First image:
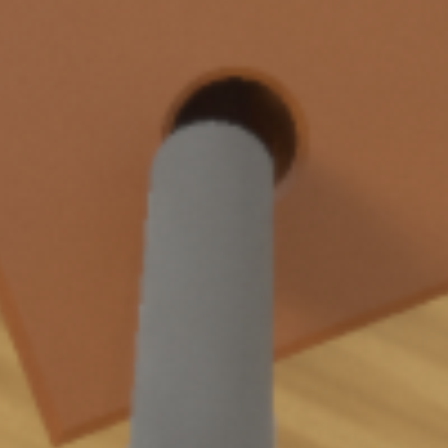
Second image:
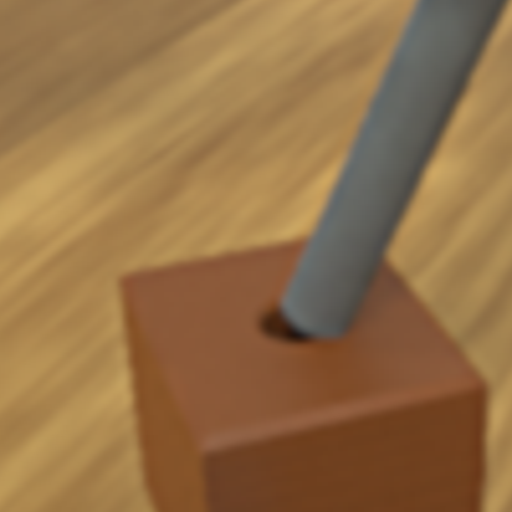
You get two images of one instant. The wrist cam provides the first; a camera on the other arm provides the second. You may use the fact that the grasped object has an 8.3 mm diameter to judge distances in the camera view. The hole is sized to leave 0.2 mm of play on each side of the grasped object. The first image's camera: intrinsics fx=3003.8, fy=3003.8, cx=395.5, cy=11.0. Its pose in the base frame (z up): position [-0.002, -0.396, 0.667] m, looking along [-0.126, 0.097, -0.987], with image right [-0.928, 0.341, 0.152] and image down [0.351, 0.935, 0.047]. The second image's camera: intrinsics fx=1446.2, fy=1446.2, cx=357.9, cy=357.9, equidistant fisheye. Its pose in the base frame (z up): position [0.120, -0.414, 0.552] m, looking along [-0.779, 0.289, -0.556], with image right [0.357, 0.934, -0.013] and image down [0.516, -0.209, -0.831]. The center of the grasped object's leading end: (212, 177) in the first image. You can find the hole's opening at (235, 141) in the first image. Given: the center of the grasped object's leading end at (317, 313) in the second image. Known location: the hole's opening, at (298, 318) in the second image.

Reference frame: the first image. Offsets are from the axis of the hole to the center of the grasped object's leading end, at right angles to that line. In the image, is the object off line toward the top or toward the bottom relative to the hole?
Toward the bottom

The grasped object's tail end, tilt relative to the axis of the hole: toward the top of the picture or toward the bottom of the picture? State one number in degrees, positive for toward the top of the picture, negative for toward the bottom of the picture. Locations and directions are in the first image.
-22

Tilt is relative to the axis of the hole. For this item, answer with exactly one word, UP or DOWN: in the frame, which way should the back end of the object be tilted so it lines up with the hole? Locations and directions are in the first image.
UP

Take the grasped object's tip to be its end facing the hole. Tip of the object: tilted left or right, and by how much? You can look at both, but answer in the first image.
Right by 6°

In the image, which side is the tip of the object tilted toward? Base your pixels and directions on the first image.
Right
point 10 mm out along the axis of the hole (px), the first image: (250, 155)
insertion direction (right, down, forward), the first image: [-0.15, -0.05, 0.99]
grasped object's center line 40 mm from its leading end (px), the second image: (456, 14)
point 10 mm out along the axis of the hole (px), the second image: (294, 241)
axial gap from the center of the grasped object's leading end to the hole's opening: 1.7 mm
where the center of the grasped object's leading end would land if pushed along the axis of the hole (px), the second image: (317, 325)
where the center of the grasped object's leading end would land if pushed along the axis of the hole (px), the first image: (209, 174)

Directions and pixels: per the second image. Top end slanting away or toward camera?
toward

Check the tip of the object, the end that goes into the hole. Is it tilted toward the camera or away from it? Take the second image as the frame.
Away from it

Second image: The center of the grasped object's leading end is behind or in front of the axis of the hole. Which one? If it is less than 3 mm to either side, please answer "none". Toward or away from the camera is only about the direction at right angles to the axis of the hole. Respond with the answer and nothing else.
none

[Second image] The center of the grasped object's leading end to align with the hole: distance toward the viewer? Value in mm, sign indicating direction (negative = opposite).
-1.8
